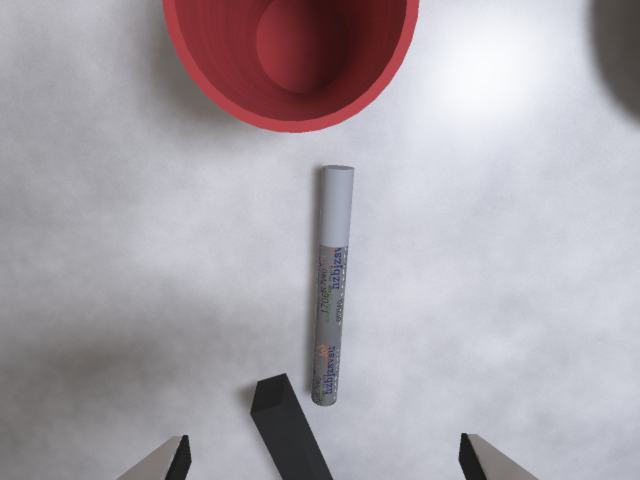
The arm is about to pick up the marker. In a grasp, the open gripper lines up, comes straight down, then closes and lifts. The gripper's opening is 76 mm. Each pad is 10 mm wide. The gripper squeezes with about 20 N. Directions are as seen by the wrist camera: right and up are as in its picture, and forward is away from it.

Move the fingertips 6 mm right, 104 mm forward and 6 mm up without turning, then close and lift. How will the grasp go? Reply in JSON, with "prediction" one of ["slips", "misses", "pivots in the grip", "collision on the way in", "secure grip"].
{"prediction": "misses"}

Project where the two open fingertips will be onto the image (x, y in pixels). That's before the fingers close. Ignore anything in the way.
(262, 338) and (402, 337)
